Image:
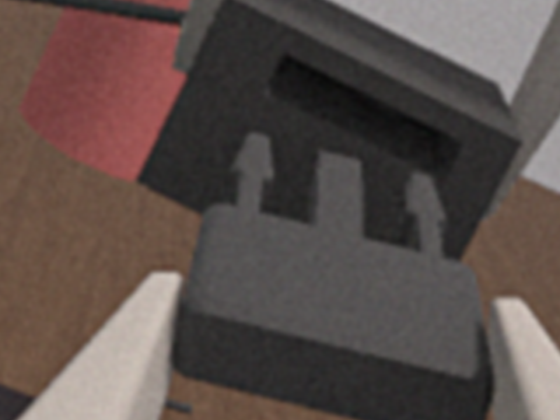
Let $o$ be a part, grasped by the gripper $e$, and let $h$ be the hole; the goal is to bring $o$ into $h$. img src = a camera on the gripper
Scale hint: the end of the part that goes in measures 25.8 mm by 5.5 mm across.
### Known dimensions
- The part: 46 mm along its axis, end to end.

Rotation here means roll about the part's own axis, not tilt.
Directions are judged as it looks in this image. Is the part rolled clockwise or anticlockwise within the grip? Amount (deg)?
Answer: 11° clockwise
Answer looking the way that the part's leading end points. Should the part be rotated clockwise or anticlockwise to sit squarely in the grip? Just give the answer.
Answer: Anticlockwise
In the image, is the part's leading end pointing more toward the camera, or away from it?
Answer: Away
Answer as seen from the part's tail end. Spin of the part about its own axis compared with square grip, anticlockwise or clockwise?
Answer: Clockwise
